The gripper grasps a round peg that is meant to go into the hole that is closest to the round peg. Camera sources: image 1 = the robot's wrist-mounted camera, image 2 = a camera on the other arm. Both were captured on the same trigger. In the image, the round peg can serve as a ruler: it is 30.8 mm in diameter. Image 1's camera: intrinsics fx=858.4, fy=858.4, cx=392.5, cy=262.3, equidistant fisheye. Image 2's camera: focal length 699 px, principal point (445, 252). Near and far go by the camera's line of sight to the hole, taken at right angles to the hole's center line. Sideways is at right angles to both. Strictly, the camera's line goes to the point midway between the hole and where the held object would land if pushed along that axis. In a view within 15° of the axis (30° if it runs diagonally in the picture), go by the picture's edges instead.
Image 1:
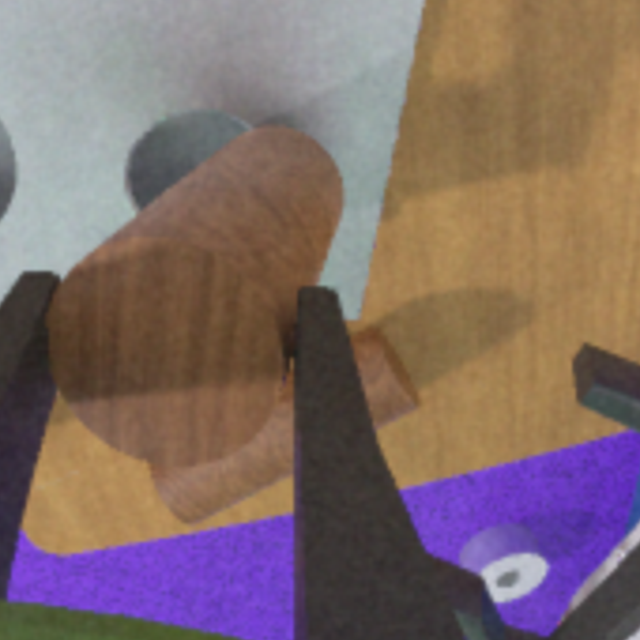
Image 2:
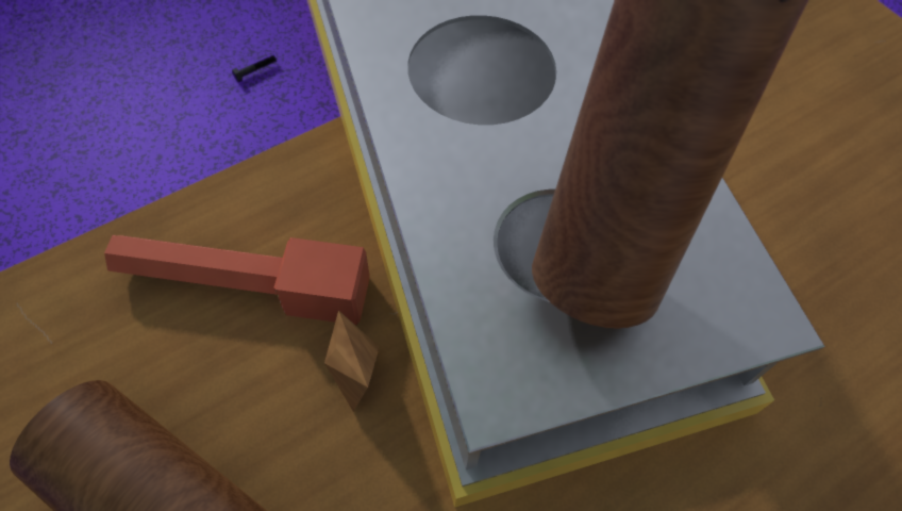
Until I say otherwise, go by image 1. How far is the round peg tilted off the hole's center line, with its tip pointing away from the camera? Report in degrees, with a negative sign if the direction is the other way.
17.3

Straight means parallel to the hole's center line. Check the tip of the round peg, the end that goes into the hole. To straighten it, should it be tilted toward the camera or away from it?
Toward the camera

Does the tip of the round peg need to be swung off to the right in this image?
No.

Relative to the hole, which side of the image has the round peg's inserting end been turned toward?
Right

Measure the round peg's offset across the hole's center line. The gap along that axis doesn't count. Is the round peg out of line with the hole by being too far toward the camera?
No

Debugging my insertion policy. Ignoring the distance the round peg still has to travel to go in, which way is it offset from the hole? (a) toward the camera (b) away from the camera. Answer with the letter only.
b
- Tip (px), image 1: (274, 195)
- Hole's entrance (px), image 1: (198, 178)
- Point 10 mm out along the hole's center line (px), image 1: (200, 199)
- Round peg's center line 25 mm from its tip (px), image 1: (253, 224)
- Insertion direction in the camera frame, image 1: [-0.23, -0.54, 0.81]
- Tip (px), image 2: (595, 280)
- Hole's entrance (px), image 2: (559, 243)
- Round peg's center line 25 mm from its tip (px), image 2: (629, 194)
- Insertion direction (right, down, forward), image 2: [-0.02, 0.50, 0.87]
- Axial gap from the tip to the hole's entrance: 8.8 mm
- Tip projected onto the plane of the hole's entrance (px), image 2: (588, 297)
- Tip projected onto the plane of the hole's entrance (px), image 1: (270, 177)

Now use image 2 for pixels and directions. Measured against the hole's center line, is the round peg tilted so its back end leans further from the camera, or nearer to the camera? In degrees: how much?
21.8° further

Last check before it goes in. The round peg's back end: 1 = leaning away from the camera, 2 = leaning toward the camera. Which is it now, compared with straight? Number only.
1
